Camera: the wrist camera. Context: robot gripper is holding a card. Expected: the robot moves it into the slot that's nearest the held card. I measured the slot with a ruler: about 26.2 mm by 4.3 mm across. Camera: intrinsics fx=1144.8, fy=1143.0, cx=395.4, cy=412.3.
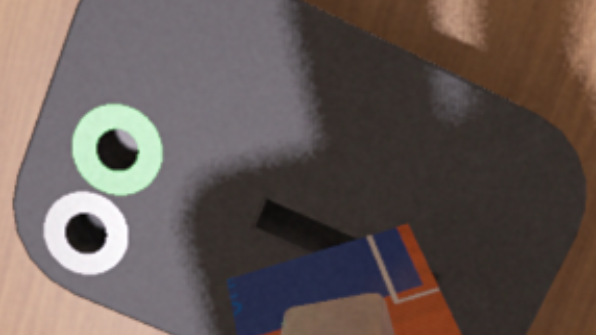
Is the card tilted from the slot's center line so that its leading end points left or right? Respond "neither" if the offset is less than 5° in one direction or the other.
Left

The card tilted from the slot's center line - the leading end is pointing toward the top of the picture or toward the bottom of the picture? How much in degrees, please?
17° up

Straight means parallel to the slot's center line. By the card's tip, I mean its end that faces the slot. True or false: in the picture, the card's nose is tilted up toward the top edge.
True

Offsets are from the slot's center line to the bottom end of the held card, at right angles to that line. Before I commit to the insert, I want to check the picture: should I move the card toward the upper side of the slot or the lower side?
Move it toward the lower side in the picture.

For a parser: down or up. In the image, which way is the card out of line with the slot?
up

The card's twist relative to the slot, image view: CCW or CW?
CCW

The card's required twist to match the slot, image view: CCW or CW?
CW
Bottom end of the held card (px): (319, 257)
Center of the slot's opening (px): (348, 252)
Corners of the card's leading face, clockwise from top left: (226, 278), (407, 223), (411, 237), (231, 292)
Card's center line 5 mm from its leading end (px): (325, 277)
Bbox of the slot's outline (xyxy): [254, 199, 440, 303]
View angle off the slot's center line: 11°
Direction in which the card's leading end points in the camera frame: [-0.21, -0.59, 0.78]
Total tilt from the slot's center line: 20°
